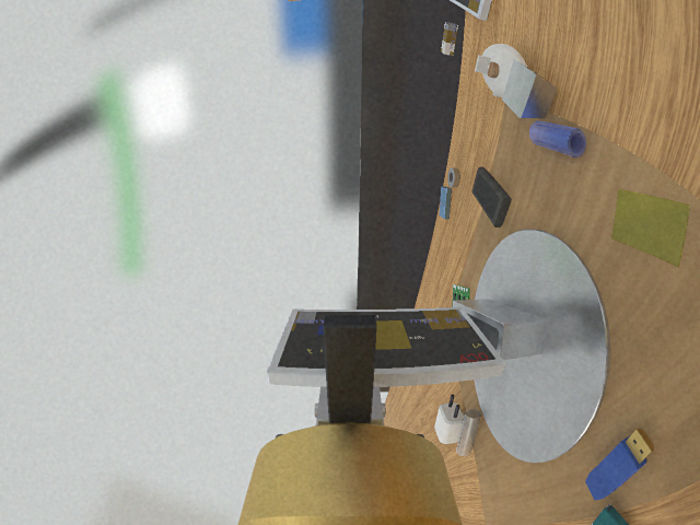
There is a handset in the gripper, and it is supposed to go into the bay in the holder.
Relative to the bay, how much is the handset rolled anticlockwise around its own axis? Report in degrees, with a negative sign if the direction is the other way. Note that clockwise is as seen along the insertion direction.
-14.7

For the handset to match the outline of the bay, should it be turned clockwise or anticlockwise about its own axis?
anticlockwise

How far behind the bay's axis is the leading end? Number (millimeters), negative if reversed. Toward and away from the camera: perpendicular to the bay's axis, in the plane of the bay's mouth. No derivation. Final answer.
-21.8

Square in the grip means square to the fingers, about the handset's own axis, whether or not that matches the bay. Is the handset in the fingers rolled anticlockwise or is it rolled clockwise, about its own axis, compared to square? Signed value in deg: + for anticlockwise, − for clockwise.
0.0

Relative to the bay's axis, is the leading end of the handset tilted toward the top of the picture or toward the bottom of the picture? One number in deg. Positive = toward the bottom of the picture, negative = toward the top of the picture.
0.0
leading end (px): (480, 336)
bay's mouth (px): (472, 325)
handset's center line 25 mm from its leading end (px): (444, 339)
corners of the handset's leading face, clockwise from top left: (462, 308), (506, 363), (502, 373), (461, 316)
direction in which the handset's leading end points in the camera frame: [1.00, 0.00, 0.00]
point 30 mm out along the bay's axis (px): (434, 328)
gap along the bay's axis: 4.8 mm
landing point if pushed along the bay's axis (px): (486, 335)
